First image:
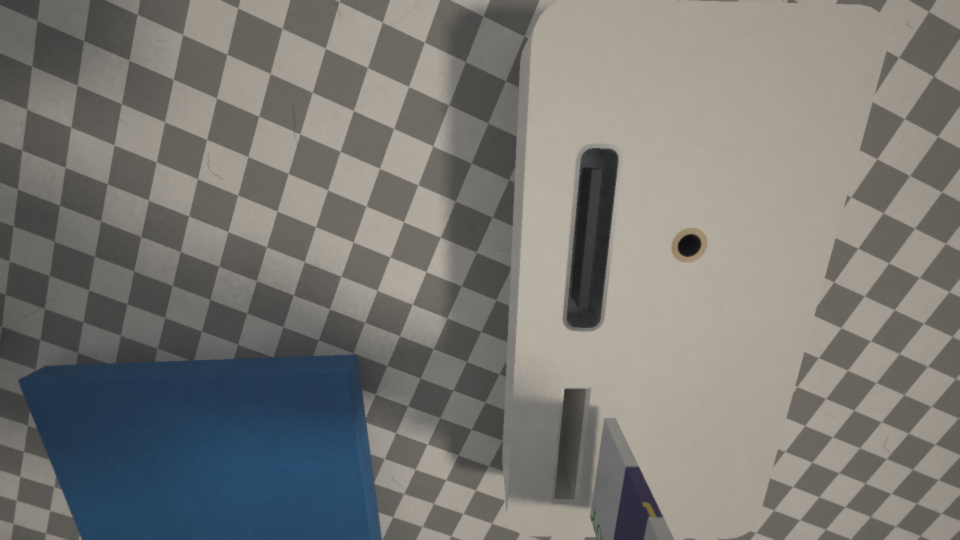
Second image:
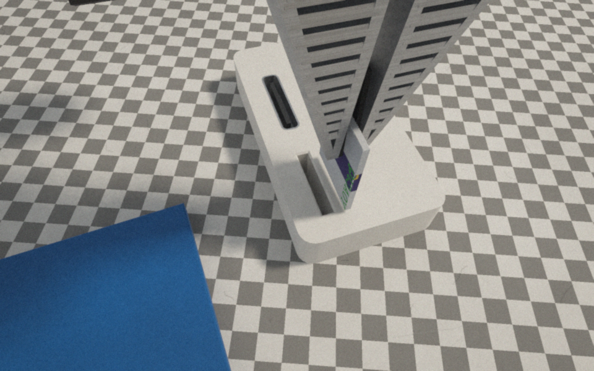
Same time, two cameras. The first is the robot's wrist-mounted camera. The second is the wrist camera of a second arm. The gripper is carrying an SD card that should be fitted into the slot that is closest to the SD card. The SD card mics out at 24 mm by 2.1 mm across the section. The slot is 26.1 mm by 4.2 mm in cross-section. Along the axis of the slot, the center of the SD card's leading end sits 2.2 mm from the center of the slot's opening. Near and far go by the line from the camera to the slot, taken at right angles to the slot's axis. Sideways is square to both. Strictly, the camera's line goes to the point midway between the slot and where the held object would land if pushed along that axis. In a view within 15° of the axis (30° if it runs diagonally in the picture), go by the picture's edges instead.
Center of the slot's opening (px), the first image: x=570, y=448
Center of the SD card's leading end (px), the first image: x=601, y=469
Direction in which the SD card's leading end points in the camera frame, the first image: [-0.01, -0.33, 0.94]
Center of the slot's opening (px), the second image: x=314, y=181
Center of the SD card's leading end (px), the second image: x=334, y=180
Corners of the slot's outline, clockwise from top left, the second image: x=297, y=154, x=307, y=151, x=334, y=211, x=322, y=214
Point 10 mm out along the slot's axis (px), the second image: x=316, y=163
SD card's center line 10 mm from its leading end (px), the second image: x=338, y=163
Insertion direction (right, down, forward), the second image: [-0.03, 0.56, 0.83]
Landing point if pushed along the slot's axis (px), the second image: x=333, y=183
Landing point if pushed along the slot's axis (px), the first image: x=598, y=460

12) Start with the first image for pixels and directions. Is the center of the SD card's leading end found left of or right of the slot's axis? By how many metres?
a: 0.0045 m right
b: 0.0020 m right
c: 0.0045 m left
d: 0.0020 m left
a

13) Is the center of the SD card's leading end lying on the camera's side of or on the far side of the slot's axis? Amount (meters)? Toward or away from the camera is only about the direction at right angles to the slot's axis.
Far side, 0.0047 m

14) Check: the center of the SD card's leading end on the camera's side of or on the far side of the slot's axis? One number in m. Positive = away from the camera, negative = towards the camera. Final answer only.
0.0047

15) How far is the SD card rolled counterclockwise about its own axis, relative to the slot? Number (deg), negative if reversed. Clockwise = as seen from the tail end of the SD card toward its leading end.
0

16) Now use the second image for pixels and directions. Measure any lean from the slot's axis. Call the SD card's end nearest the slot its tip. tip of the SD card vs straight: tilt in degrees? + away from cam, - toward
+2°

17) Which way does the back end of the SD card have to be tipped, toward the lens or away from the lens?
Away from the lens
